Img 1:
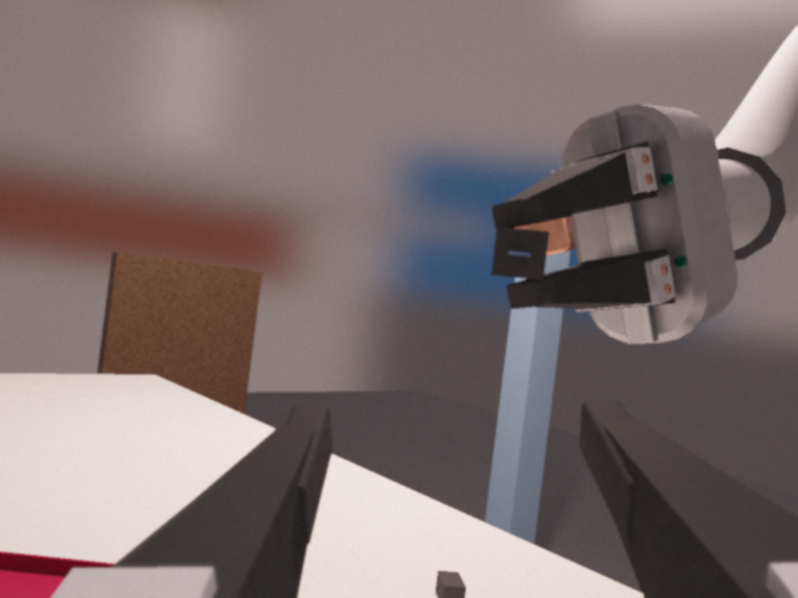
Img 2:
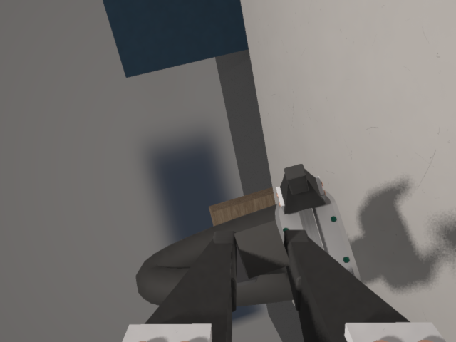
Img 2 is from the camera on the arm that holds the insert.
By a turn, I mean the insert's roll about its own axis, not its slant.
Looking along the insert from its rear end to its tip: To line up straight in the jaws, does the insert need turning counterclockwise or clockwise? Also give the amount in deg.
clockwise, 17°

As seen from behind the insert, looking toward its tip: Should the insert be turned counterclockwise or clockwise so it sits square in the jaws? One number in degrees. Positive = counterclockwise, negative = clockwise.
-17

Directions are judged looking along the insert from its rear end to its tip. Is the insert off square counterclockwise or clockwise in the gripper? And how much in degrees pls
counterclockwise, 17°
